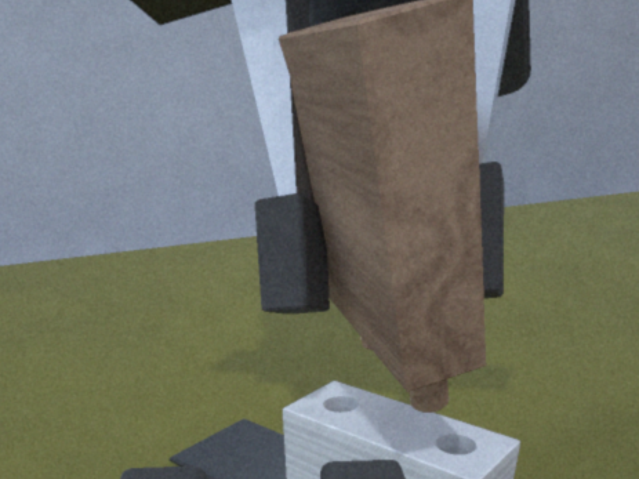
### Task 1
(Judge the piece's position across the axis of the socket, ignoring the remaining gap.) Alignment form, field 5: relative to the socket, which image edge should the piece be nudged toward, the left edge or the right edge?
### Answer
Left edge
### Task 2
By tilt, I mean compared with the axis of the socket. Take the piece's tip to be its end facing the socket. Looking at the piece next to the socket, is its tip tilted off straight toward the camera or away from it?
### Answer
Its tip is tilted off away from the camera.
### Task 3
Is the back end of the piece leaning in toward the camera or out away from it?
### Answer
toward
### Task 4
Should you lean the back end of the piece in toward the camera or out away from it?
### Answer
away
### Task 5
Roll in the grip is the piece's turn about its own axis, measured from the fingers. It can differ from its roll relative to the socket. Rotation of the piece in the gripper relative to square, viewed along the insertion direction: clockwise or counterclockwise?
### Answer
Counterclockwise
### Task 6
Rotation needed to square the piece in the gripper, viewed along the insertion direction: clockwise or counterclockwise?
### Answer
Clockwise
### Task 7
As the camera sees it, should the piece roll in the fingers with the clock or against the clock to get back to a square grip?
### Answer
with the clock
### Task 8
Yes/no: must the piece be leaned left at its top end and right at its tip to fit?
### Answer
no
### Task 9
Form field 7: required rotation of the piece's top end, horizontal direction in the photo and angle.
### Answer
Right, 9.7°
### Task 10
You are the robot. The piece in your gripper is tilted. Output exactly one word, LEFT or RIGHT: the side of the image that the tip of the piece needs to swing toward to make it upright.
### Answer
LEFT
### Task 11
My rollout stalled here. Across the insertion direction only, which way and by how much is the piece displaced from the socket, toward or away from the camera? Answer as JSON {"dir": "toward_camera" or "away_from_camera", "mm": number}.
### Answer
{"dir": "away_from_camera", "mm": 3.2}
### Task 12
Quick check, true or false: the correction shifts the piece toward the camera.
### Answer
True
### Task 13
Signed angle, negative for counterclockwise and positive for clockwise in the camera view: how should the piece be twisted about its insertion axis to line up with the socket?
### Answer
-35.8°
